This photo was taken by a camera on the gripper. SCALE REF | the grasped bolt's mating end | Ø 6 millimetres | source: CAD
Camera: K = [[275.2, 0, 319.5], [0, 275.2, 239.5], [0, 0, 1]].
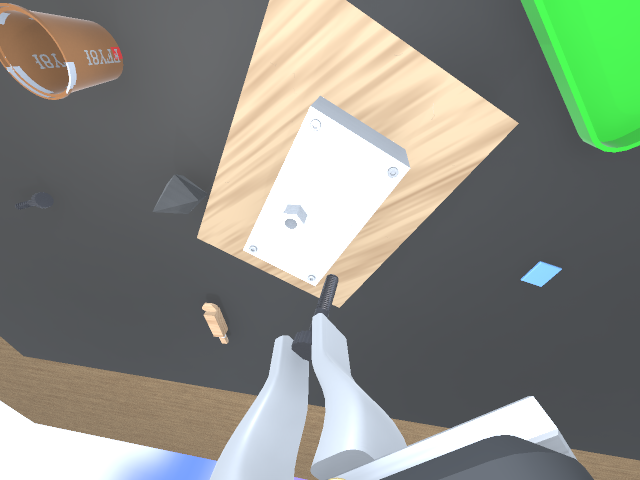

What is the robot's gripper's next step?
Tilt the grasped bolt's back end 4° right and 6° towards the camera, pivoting on its tip. Move the grasped bolt 27.3 mm left and 5.2 mm towards the camera. Then slide it straight in.
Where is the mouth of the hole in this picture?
[290, 223]
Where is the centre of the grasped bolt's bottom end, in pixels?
[332, 278]
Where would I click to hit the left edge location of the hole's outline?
[284, 221]
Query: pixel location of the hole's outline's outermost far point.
[289, 228]
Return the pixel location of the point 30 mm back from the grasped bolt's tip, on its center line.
[314, 336]
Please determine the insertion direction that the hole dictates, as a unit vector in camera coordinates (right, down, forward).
[0.16, -0.59, 0.79]
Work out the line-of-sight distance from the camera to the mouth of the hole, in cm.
14.4 cm
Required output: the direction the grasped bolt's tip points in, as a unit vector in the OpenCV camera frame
[0.26, -0.64, 0.72]
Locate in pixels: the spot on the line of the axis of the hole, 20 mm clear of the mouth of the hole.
[280, 247]
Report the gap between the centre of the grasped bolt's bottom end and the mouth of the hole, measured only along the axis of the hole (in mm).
24.1 mm
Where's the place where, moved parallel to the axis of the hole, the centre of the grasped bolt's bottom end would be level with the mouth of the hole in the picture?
[338, 246]
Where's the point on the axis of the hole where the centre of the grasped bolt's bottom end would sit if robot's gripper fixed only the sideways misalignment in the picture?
[277, 252]
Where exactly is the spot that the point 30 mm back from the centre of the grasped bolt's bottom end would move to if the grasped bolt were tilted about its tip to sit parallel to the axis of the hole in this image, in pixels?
[322, 333]
